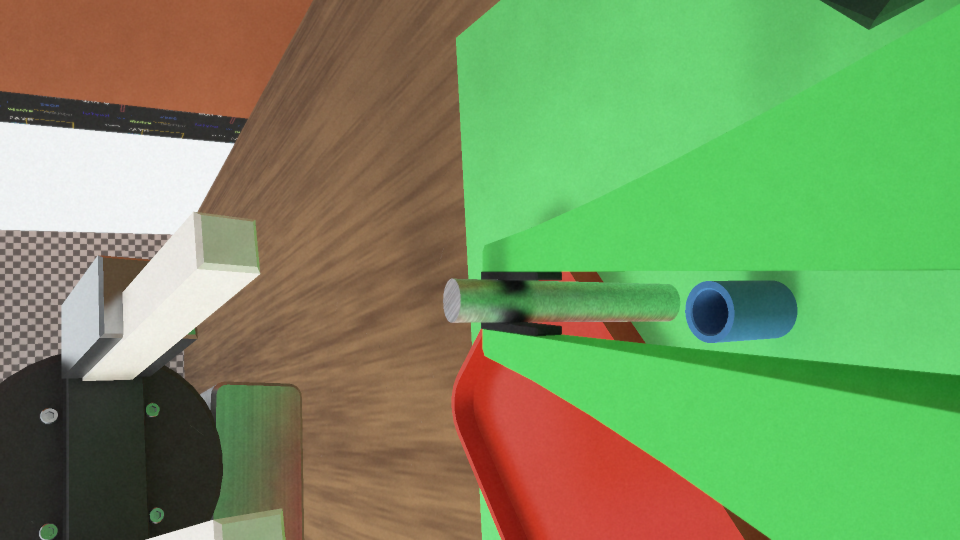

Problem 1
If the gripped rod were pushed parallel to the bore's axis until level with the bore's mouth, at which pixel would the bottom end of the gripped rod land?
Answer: (715, 301)
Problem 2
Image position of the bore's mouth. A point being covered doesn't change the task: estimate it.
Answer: (708, 311)
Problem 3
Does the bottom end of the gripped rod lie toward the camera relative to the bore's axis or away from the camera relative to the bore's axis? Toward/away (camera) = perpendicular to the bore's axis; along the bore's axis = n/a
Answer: toward
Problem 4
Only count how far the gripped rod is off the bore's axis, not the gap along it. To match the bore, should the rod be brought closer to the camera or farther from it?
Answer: Farther
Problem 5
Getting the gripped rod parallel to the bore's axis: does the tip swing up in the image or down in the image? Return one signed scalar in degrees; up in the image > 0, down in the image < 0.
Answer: +1.8
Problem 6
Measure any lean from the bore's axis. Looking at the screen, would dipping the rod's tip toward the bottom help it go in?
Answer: No
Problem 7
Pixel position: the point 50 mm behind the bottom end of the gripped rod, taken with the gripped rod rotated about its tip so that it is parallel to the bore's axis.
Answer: (462, 308)
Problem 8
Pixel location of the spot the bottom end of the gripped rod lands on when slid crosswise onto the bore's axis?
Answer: (660, 313)
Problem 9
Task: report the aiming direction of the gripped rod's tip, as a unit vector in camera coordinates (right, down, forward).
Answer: [0.90, 0.03, 0.44]
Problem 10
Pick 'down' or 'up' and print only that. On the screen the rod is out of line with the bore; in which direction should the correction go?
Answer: down
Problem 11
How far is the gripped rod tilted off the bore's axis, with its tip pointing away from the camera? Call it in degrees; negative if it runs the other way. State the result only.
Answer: -4.6
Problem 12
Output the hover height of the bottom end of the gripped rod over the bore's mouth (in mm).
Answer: 15 mm
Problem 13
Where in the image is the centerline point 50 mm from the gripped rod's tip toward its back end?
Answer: (452, 300)
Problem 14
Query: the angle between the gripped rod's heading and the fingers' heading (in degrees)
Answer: 94.7°
